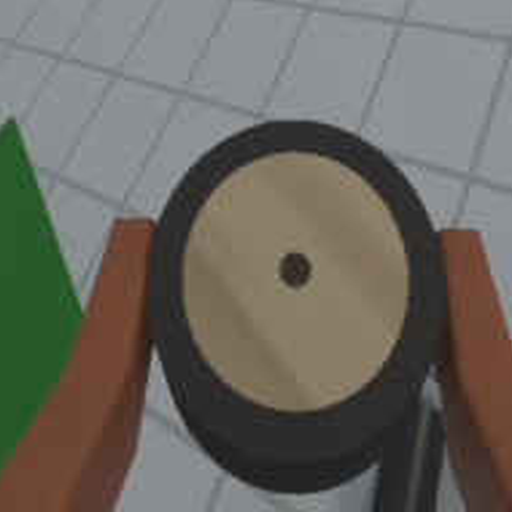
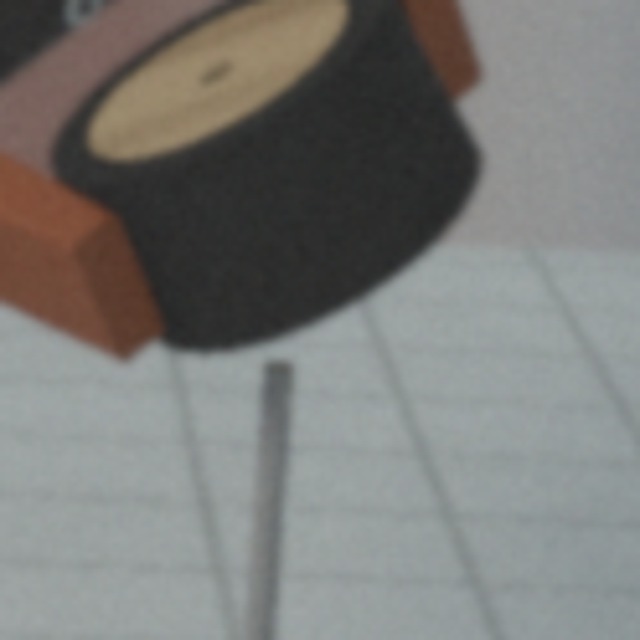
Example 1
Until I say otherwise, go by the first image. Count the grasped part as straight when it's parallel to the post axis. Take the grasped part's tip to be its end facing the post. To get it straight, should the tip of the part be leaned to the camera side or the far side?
Lean it 31.7° to the camera side.

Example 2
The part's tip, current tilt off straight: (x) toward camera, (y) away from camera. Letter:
y

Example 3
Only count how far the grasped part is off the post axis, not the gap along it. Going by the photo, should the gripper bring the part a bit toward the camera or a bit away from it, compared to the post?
A bit toward the camera, 2.8 mm.

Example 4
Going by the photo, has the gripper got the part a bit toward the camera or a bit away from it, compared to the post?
A bit away from the camera, 2.8 mm.

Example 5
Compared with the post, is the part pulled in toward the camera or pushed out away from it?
Pushed out

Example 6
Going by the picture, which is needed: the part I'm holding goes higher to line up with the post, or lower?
higher

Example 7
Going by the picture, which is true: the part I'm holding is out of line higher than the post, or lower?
lower
